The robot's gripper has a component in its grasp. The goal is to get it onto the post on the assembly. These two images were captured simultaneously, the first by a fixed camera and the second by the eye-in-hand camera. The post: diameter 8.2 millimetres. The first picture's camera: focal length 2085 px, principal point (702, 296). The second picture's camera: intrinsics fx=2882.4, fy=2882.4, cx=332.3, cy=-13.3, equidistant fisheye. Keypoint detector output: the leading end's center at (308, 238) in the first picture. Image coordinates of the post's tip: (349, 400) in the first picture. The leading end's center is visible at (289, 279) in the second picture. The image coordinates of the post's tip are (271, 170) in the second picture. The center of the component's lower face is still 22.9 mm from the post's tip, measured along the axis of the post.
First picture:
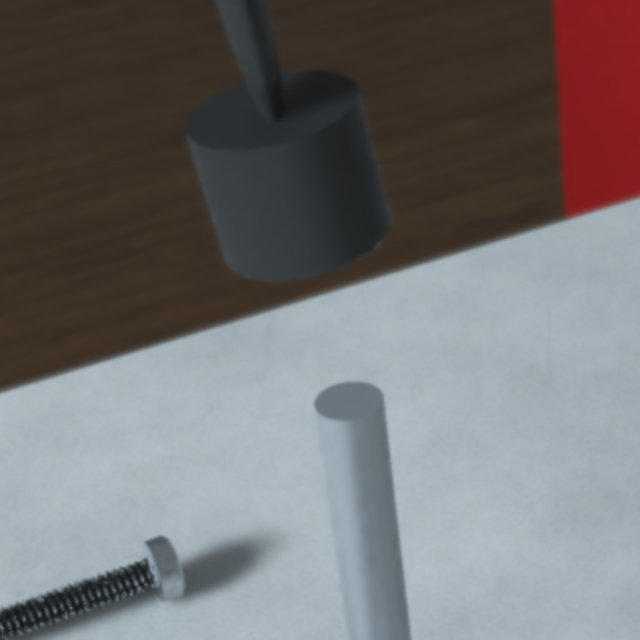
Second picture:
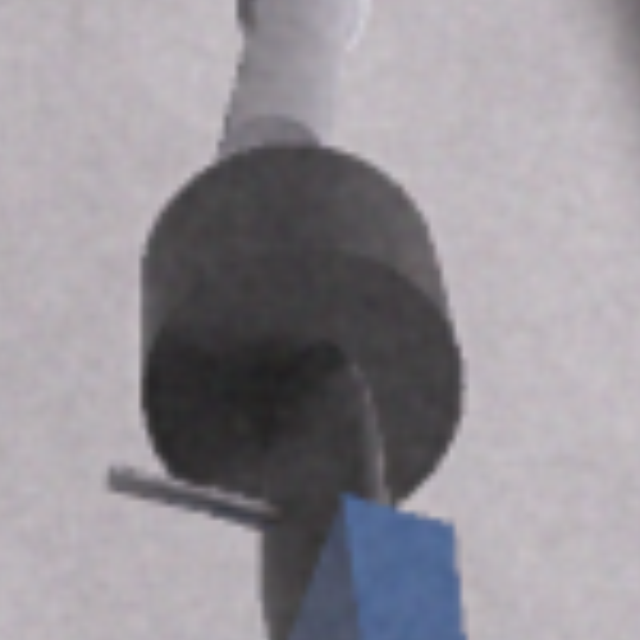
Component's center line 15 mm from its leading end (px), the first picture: (275, 119)
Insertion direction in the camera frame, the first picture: [0.01, 0.85, 0.52]
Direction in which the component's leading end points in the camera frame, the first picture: [0.15, 0.85, 0.51]
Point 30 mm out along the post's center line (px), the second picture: (244, 318)
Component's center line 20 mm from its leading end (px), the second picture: (307, 424)
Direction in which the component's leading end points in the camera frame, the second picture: [-0.07, -0.32, 0.94]
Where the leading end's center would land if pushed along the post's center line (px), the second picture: (304, 170)
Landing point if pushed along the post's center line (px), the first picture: (330, 407)
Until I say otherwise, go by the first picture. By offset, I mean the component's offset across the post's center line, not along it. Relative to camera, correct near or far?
Far
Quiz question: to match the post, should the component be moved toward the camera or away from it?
Away from it
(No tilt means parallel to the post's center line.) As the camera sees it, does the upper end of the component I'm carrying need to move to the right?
Yes
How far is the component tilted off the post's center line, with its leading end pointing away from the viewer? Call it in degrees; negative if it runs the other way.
-2
